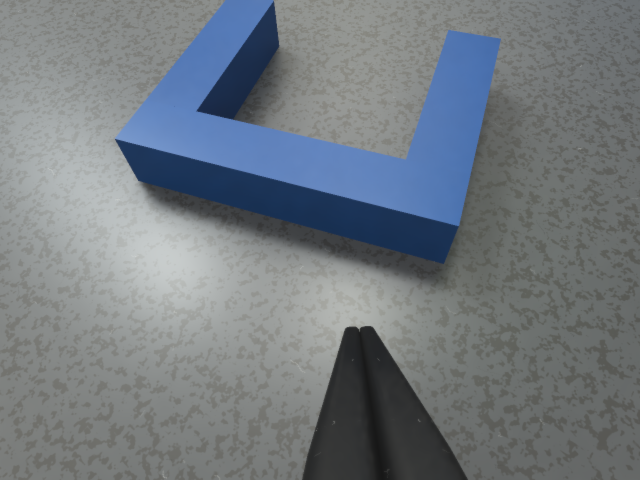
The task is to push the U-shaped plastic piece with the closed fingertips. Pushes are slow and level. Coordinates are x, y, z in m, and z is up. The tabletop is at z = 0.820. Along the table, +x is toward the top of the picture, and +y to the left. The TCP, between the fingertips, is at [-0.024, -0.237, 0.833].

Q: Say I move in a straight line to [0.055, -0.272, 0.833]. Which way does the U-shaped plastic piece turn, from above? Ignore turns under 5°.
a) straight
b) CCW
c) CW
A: b

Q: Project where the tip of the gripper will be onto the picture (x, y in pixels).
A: [431, 163]

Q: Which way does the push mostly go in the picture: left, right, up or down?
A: up

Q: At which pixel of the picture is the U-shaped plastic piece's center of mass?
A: [312, 127]

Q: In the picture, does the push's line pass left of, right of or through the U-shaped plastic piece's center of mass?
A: Right of it
